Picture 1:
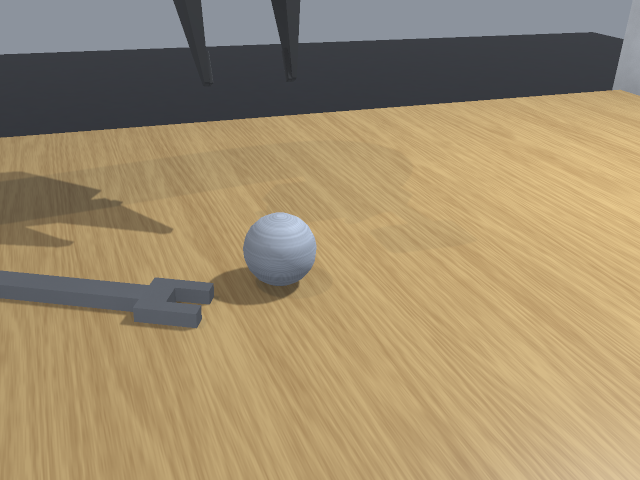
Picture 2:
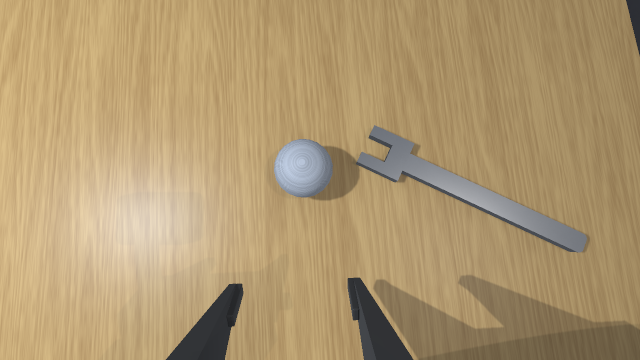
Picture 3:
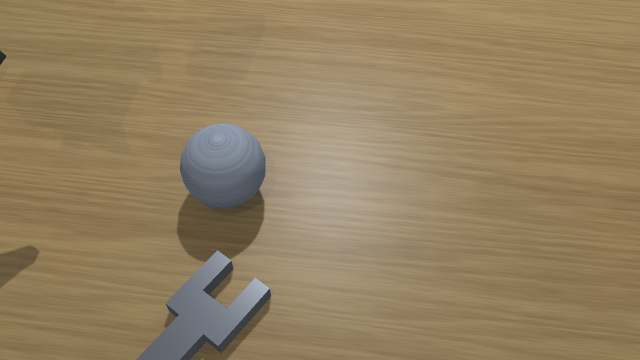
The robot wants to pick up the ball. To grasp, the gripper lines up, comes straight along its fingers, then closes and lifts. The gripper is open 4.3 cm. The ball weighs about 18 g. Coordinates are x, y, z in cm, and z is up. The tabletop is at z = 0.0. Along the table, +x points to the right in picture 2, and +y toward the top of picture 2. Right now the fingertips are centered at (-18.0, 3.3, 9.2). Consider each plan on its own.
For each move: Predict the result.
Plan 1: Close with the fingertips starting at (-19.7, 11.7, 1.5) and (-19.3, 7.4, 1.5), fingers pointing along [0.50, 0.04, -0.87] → It slips out as the fingers close.
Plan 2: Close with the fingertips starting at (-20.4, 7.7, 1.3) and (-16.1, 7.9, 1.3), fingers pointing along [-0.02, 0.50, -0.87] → A finger catches its edge, and pushes it aside.
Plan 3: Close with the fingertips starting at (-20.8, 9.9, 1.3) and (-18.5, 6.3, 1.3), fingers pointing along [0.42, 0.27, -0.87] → The fingers miss it, and close on air.
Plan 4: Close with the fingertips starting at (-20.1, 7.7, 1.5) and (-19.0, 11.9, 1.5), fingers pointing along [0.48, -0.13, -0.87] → It slips out as the fingers close.
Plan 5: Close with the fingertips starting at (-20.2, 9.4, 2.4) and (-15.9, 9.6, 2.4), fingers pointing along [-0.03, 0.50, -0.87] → It's held firmly, and lifts cleanly.
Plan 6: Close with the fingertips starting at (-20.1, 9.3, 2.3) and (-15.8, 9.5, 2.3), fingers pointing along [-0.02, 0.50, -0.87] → It's held firmly, and lifts cleanly.
